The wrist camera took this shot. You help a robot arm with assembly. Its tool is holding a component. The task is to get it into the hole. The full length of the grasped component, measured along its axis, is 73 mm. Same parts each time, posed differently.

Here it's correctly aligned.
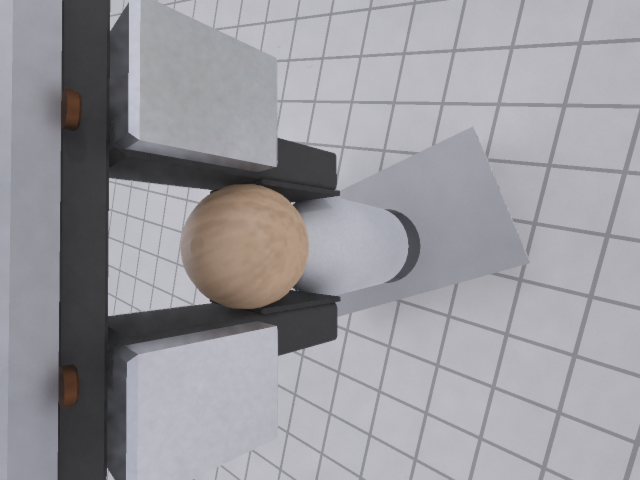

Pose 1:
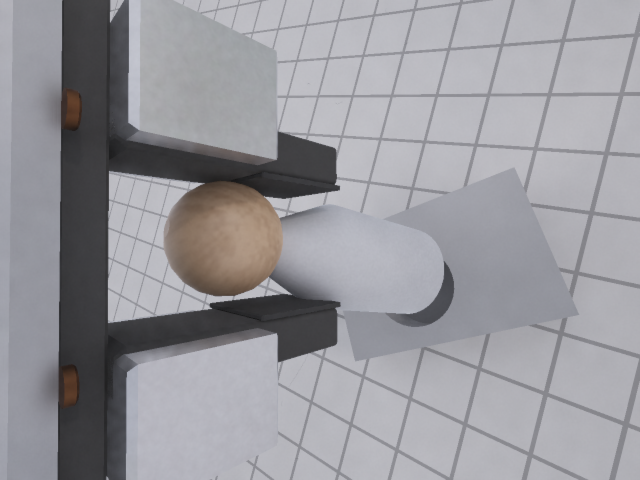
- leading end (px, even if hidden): (407, 270)
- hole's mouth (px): (412, 286)

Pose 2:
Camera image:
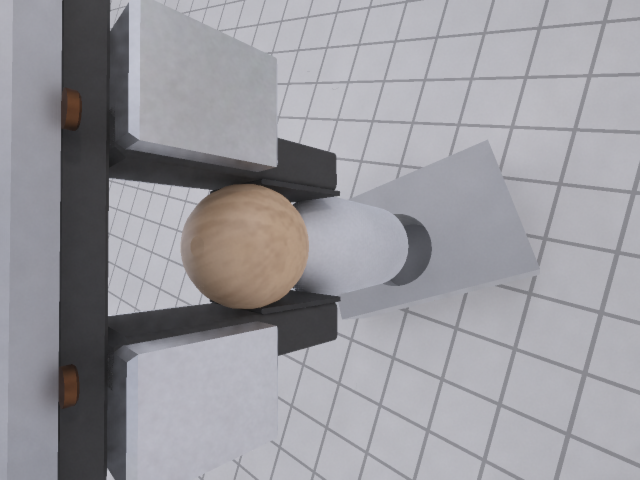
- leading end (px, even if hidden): (370, 245)
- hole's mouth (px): (394, 249)

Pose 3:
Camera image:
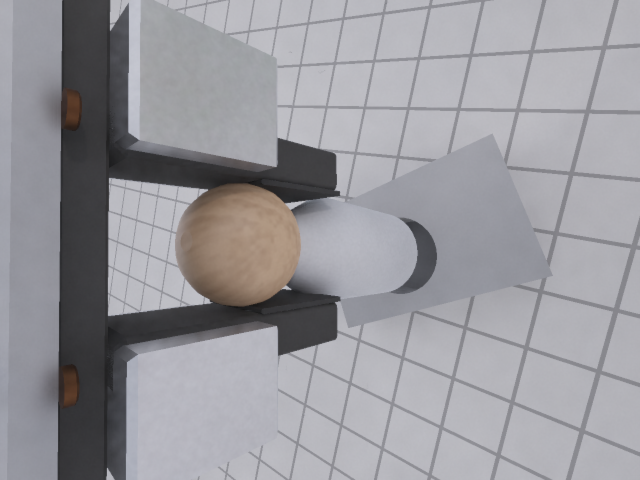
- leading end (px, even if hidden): (379, 252)
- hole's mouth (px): (397, 255)

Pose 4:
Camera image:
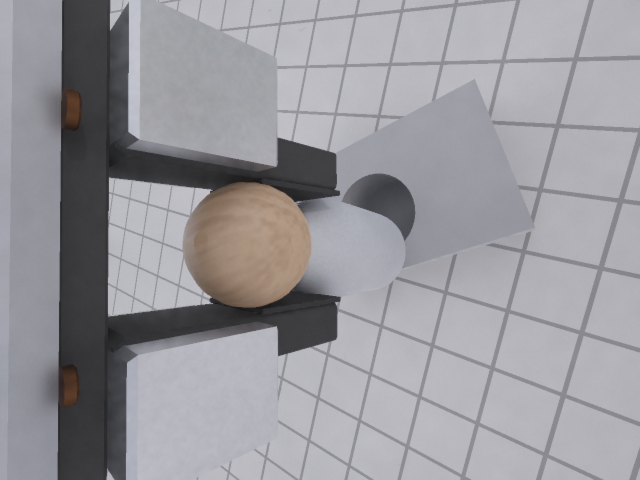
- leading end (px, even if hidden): (367, 251)
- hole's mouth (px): (374, 213)

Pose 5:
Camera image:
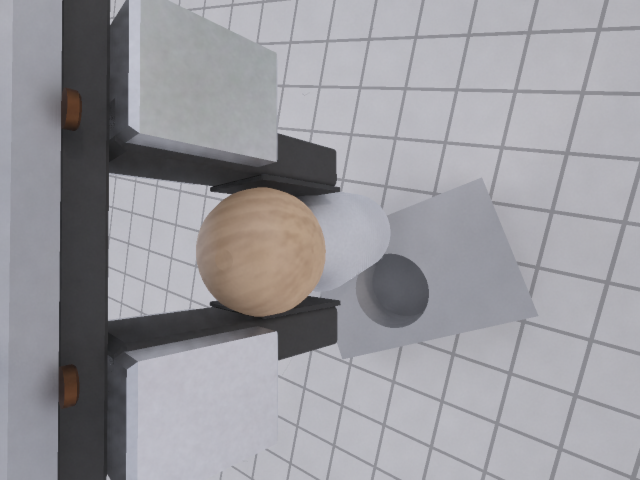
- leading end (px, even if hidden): (352, 232)
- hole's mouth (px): (390, 290)

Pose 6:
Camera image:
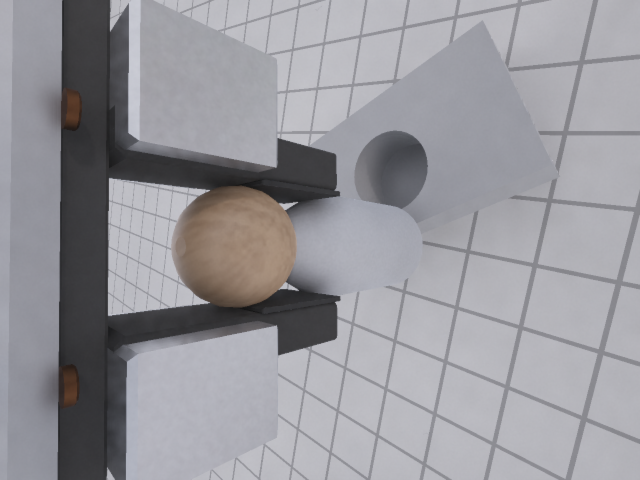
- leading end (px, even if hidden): (385, 245)
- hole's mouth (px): (388, 171)

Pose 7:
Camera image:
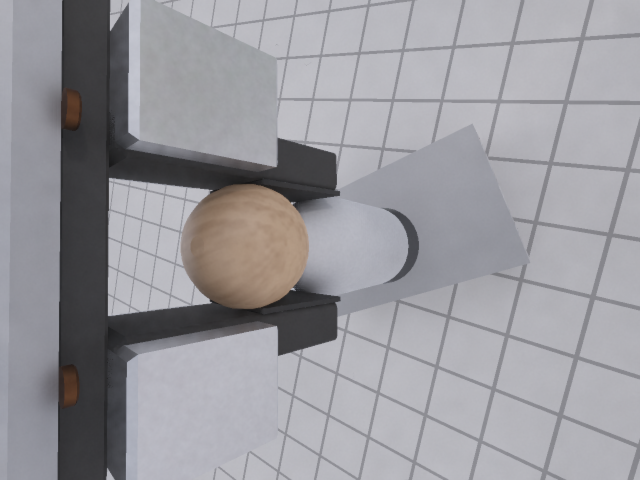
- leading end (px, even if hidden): (370, 245)
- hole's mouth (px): (381, 245)
